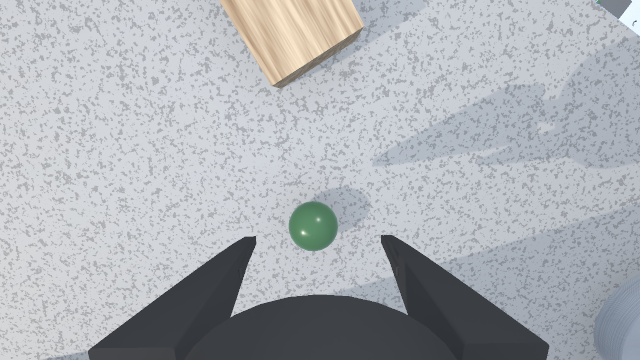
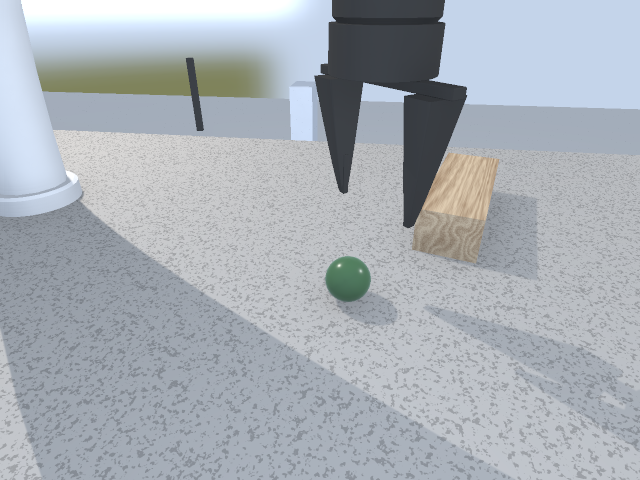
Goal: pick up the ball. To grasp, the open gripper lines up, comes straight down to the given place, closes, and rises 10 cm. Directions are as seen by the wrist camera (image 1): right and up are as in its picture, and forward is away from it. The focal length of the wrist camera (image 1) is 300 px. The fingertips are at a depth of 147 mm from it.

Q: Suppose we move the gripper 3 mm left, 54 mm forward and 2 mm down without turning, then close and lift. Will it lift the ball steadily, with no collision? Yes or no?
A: Yes

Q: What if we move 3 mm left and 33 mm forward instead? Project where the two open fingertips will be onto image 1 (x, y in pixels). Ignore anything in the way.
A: (263, 228) and (364, 227)

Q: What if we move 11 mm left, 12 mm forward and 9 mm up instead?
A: (240, 217) and (355, 216)

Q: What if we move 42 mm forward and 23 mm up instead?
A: (270, 189) and (367, 188)

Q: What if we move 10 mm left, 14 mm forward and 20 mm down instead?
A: (243, 273) and (357, 271)

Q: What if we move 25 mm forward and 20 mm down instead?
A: (265, 265) and (372, 264)

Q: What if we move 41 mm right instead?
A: (339, 239) and (464, 238)

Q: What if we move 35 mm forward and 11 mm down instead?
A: (268, 246) and (369, 245)

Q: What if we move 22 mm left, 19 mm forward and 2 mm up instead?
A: (223, 230) and (334, 229)
